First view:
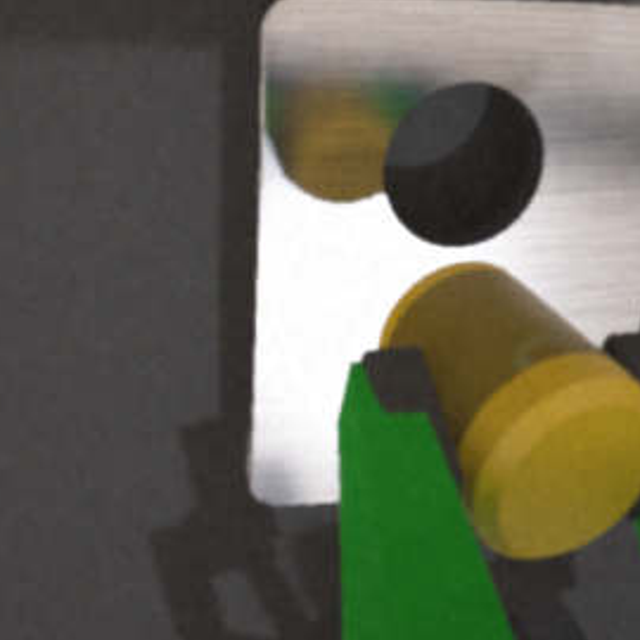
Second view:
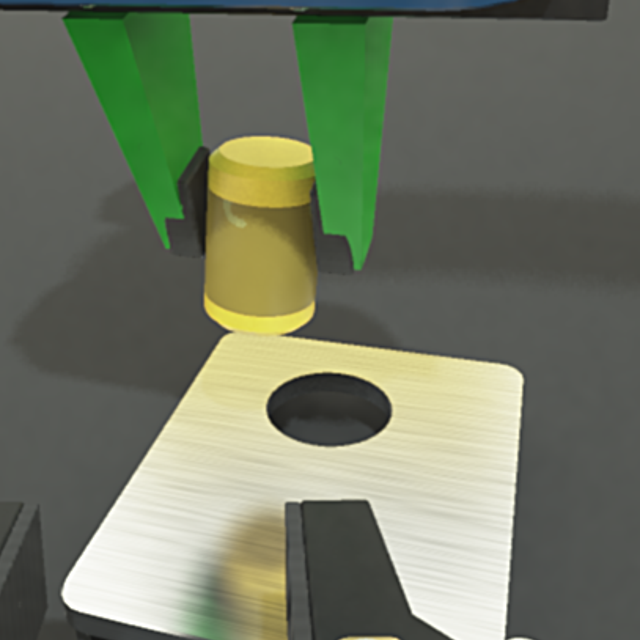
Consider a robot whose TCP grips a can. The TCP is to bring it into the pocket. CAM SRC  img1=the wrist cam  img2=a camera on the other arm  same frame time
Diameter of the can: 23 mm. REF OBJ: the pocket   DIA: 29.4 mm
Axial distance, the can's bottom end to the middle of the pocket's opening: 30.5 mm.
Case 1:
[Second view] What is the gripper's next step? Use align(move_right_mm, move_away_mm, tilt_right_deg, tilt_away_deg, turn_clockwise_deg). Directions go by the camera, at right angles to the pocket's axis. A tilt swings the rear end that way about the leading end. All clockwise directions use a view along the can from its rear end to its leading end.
align(14.9, 9.2, -5, -1, 0)
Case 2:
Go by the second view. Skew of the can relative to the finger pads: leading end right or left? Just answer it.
left
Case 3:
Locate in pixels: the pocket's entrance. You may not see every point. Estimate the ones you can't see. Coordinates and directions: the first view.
(466, 168)
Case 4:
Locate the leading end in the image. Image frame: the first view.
(450, 332)
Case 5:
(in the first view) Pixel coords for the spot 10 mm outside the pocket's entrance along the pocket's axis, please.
(488, 188)
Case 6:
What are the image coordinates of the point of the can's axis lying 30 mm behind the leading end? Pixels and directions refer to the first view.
(554, 453)
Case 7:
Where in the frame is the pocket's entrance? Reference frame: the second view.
(328, 407)
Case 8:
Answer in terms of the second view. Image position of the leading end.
(258, 313)
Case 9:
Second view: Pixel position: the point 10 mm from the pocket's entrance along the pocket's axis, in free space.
(328, 370)
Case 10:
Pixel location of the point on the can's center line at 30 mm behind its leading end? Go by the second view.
(266, 179)
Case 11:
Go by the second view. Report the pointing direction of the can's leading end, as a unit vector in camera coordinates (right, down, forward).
[-0.04, 0.92, 0.39]
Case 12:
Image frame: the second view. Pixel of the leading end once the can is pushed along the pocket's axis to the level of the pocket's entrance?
(263, 432)
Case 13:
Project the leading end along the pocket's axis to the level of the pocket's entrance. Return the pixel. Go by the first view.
(392, 242)
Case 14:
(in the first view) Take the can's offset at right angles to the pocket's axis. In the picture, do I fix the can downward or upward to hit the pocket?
Fix it upward in the picture.
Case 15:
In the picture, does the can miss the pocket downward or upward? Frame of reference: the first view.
It misses downward in the picture.
